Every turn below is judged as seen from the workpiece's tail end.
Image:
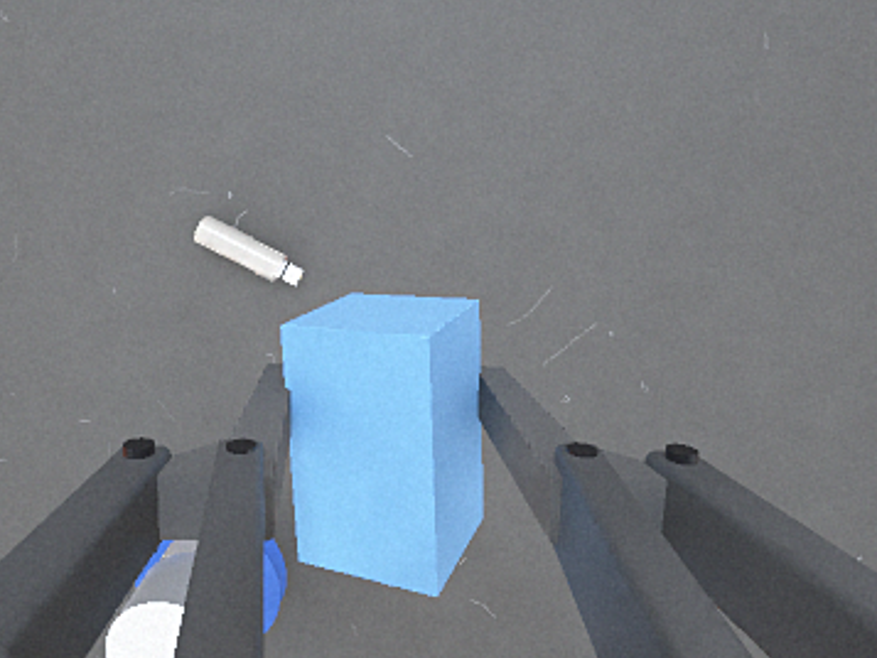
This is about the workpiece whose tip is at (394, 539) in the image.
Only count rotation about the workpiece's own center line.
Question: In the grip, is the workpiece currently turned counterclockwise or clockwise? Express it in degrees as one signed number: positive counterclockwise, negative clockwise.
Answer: -28
